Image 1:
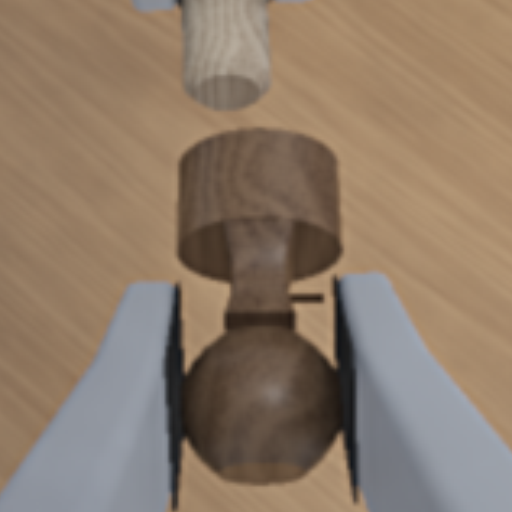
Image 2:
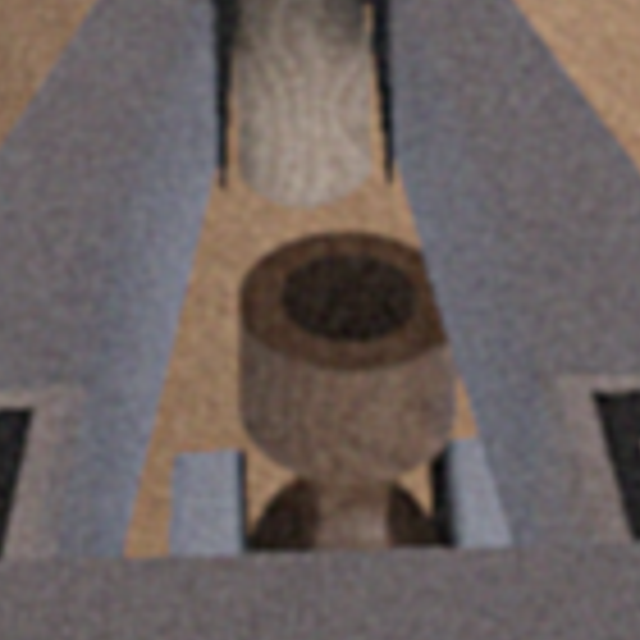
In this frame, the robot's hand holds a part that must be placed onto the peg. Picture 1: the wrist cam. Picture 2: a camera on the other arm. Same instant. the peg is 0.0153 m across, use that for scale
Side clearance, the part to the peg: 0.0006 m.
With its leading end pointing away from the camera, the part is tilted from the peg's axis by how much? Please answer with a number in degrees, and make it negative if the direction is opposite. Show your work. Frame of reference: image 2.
Leading end at (349, 296)
30 mm back along its center line: (345, 501)
If it were straight, that would be at (353, 509)
The difference has a component of 7.4 px away from the camera
At about 5.88 px/mm, that's 7.4 / 5.88 = 1.3 mm
Its tail end leans asin(1.3 / 30) = 2° that way, so its leading end points towards the camera
=> -2

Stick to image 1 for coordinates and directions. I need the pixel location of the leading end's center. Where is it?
(258, 167)

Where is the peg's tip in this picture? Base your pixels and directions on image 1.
(227, 93)

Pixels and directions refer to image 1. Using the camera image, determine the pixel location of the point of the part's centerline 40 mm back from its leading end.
(261, 406)

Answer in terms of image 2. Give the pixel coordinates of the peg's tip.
(305, 180)

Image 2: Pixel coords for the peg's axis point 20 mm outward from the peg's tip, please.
(309, 330)

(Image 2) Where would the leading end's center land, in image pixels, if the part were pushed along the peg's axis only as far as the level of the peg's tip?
(346, 181)

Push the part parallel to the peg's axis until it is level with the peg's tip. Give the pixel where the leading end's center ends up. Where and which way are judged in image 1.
(255, 90)

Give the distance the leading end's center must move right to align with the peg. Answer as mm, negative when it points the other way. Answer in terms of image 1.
-4.8

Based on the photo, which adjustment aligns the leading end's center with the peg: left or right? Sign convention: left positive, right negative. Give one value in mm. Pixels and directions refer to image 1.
4.8
